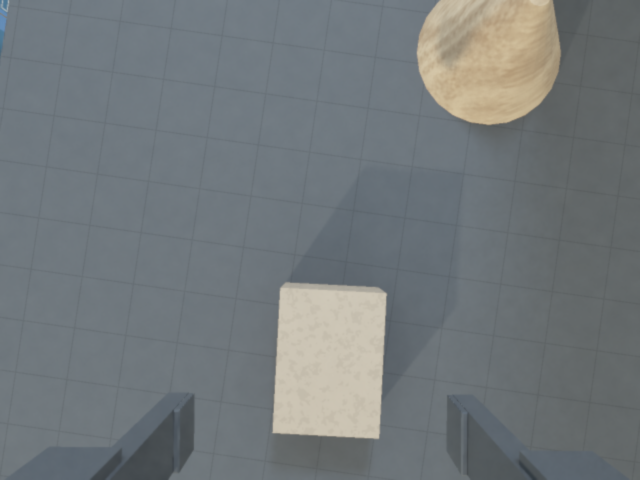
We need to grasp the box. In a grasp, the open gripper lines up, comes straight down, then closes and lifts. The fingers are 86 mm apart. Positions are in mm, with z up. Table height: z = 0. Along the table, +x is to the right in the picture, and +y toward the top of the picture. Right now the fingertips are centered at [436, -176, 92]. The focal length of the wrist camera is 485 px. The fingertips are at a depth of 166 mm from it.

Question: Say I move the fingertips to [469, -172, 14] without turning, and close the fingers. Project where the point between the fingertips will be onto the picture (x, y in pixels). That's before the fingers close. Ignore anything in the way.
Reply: [387, 357]

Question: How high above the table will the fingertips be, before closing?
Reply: 14 mm

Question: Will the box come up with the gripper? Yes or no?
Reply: No
